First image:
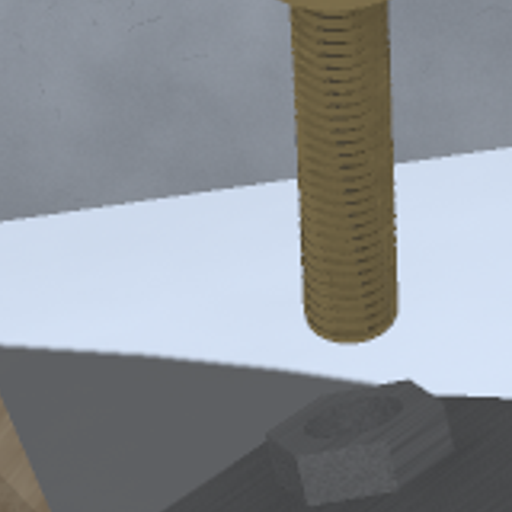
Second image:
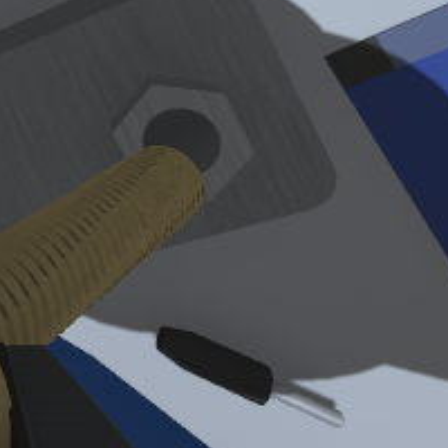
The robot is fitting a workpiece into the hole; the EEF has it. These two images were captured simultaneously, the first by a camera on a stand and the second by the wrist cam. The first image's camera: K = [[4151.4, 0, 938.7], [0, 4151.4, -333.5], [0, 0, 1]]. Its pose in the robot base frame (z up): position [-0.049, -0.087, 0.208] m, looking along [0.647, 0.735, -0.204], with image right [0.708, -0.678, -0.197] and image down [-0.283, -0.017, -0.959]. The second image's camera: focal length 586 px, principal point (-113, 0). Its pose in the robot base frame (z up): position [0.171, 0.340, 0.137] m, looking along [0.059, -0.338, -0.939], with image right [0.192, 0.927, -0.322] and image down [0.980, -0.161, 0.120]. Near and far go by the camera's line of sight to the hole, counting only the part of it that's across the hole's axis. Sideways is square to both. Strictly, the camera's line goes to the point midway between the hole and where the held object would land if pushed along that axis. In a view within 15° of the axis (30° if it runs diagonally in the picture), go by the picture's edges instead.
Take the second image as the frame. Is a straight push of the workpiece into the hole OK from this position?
No. Tilt the workpiece's tail end 25° right and 11° away from the camera, pivoting on its tip. Shift the workpiece 4.2 mm right. Then guide it straight in.
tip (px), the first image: (351, 313)
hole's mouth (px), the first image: (353, 417)
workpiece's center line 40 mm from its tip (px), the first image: (341, 72)
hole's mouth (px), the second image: (181, 142)
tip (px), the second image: (166, 180)
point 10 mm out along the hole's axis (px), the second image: (190, 163)
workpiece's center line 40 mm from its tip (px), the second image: (27, 282)
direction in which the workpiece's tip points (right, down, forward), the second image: [0.72, -0.07, 0.69]
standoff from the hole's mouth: 14.5 mm
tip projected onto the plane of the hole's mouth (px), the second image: (156, 148)
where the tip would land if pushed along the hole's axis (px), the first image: (377, 419)
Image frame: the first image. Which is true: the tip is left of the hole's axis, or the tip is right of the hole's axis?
right
